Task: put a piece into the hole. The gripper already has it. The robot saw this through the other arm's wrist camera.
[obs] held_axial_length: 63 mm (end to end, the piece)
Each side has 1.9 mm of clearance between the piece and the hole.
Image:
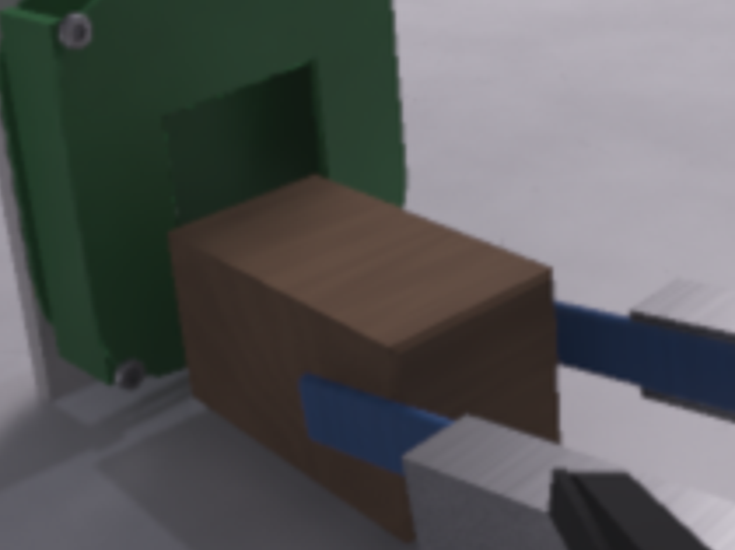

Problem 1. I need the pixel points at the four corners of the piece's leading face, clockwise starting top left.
[170, 233], [308, 180], [324, 326], [192, 387]

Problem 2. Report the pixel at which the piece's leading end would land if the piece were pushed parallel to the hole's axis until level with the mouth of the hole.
[227, 272]

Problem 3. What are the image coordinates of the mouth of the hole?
[254, 180]

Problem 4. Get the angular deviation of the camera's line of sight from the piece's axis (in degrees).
41

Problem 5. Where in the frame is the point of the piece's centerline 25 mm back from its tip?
[331, 325]

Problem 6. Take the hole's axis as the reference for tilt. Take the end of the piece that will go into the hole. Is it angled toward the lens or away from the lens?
Away from the lens

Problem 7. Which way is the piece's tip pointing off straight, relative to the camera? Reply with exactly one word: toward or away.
away

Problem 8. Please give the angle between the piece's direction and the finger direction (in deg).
8

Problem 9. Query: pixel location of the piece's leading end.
[251, 282]

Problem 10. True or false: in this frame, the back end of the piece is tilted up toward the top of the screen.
False

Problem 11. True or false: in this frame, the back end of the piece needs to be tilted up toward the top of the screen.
True

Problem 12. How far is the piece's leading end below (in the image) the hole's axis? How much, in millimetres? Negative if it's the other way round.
19

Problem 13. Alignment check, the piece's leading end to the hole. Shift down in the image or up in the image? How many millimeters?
19 mm up
